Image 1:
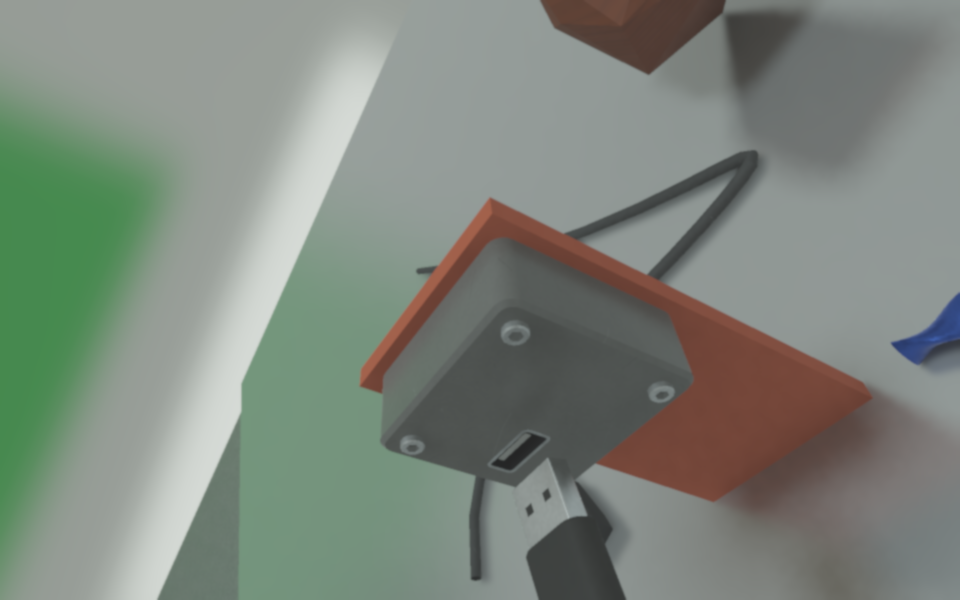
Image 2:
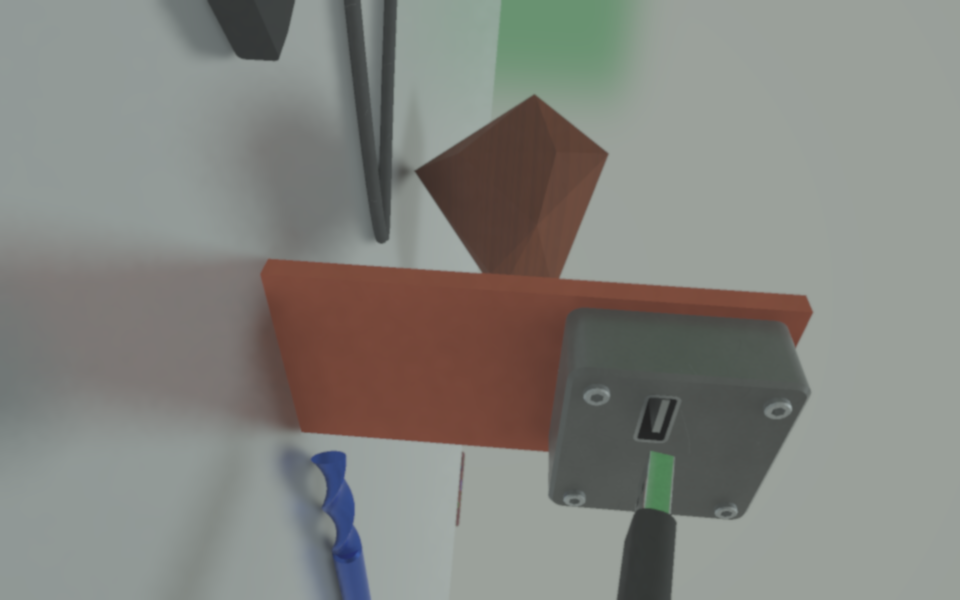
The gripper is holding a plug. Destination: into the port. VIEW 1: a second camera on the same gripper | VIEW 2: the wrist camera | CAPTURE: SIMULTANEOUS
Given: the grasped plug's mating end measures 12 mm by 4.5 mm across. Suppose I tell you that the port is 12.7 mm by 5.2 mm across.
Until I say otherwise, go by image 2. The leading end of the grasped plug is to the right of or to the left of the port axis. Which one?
left
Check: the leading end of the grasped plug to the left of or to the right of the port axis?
left
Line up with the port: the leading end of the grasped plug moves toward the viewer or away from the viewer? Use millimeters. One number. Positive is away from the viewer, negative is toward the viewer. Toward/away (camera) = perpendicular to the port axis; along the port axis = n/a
-4.6
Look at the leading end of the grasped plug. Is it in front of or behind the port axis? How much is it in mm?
4.6 mm behind
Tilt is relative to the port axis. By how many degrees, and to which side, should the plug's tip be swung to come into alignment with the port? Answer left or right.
11 degrees, left
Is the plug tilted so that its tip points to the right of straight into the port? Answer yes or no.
yes
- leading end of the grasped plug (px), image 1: (538, 475)
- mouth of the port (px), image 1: (518, 451)
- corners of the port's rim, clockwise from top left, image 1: (489, 464), (526, 430), (548, 438), (511, 471)
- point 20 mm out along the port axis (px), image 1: (530, 548)
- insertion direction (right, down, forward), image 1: [-0.07, -0.68, 0.73]
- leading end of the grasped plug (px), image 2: (655, 470)
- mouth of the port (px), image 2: (656, 419)
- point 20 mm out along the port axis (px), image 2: (670, 517)
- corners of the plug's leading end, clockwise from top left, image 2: (649, 449), (675, 455), (661, 490), (637, 484)
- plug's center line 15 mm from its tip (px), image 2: (648, 546)
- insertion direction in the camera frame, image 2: [0.08, -0.67, 0.74]
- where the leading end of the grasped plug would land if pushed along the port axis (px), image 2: (651, 435)
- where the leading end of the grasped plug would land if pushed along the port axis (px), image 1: (532, 439)
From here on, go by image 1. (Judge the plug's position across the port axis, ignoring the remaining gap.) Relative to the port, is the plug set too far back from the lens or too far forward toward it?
Too far forward toward the lens, 3.6 mm.
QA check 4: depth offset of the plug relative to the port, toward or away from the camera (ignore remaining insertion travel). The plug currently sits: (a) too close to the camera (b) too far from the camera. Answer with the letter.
a
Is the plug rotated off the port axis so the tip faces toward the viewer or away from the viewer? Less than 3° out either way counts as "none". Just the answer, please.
toward
